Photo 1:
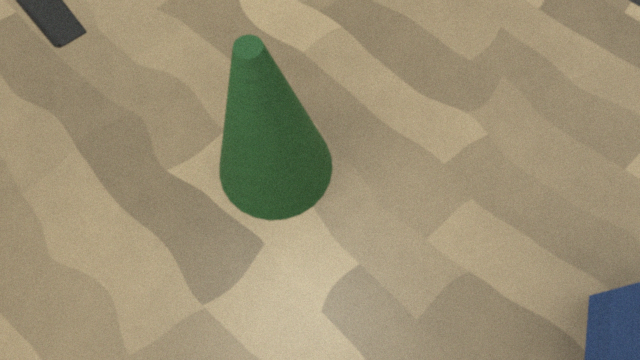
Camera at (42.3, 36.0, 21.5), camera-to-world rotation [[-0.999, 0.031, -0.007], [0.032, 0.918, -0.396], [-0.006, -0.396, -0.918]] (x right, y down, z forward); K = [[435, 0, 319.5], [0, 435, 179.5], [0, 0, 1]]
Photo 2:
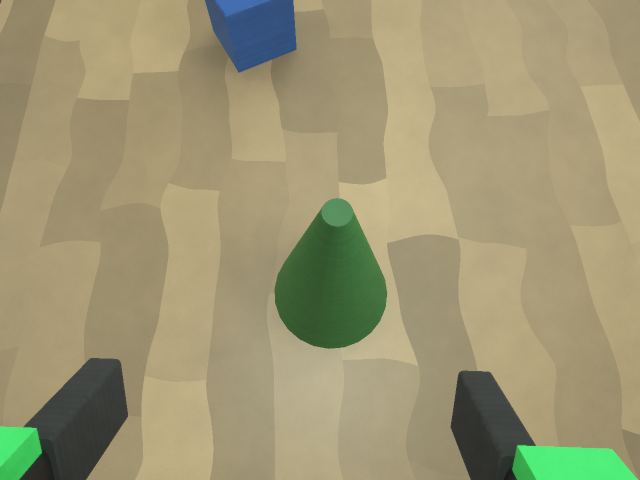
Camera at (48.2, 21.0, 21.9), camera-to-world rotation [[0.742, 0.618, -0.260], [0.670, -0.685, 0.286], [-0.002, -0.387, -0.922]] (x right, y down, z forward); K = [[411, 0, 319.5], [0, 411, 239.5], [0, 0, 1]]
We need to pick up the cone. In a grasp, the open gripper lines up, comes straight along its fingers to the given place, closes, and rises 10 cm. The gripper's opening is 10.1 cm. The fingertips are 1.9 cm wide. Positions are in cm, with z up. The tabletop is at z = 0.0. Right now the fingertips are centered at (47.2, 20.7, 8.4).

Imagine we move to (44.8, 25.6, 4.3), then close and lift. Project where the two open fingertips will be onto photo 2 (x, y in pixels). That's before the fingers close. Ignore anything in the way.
(220, 271) and (446, 278)

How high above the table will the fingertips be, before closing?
4.3 cm

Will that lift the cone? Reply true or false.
true
